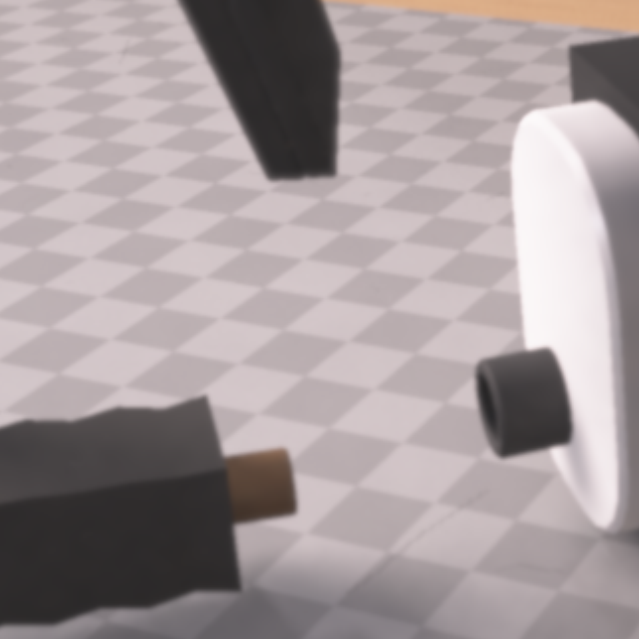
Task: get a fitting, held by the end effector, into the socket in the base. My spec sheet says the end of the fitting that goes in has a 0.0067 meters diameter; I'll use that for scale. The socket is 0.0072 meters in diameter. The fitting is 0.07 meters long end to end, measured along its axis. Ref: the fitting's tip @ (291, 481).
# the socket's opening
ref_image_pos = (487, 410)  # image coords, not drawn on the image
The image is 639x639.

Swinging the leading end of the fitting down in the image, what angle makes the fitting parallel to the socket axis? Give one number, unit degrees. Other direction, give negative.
-3
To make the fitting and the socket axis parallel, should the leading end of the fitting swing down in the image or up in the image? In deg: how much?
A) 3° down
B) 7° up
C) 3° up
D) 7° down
C
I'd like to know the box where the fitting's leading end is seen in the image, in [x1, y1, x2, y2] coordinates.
[285, 447, 298, 514]
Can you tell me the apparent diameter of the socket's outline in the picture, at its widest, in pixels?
71 px
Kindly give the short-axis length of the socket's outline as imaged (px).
14 px
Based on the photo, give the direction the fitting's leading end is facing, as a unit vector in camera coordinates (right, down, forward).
[0.93, -0.15, 0.33]
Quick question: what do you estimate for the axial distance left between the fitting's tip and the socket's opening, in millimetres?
20 mm
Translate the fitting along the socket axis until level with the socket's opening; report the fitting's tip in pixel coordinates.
(494, 437)
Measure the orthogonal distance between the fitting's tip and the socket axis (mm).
3 mm
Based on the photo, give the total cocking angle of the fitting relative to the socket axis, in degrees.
4°
